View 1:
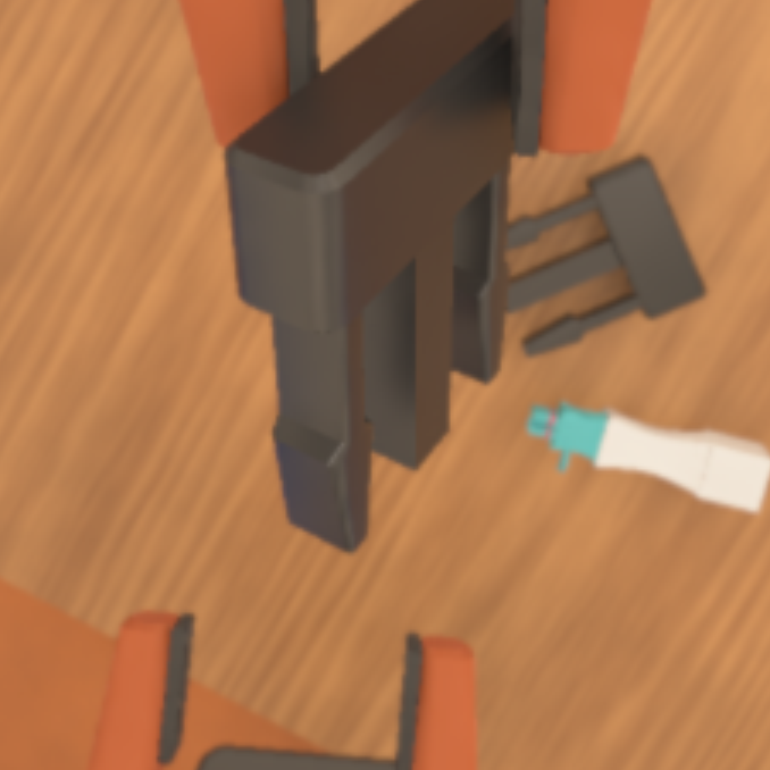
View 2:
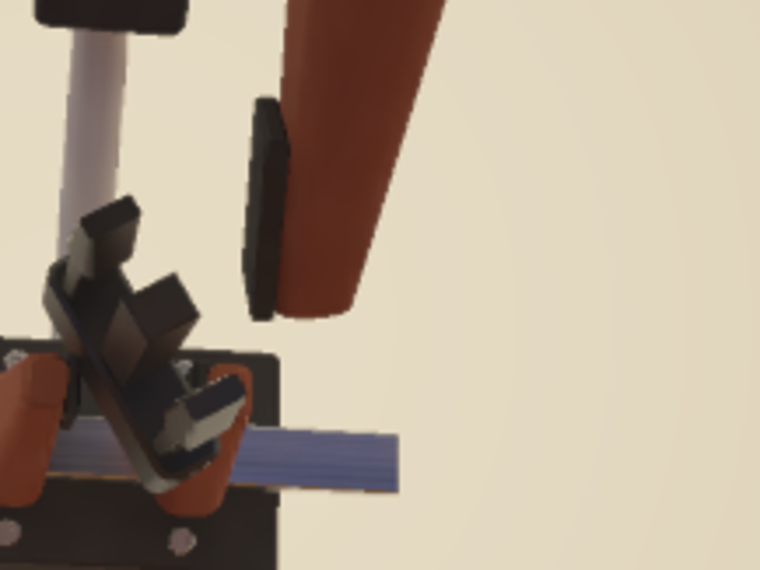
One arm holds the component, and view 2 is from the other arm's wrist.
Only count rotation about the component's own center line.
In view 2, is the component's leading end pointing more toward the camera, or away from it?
toward
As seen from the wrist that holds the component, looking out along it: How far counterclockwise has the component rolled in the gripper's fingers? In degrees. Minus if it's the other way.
-31.5
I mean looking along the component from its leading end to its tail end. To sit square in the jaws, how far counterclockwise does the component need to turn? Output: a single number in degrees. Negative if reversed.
-31.5
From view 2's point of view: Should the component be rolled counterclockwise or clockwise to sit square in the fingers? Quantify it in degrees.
clockwise, 31.5 degrees
